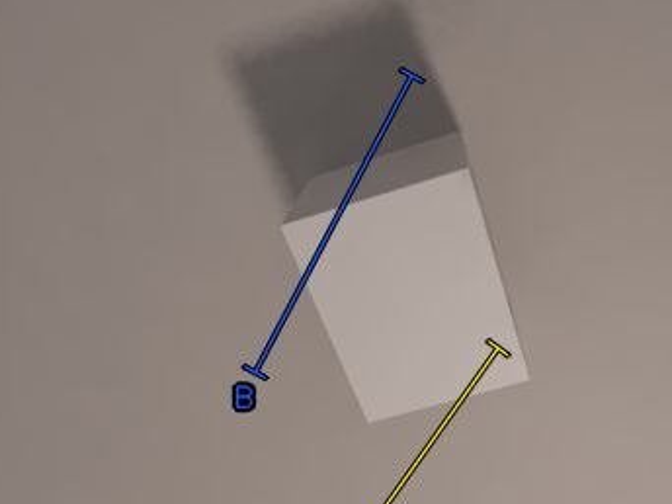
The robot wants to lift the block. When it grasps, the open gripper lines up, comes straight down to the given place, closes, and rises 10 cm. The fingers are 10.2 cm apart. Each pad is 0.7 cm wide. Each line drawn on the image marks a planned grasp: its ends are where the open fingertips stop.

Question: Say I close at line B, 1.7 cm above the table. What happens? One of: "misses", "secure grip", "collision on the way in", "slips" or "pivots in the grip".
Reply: slips
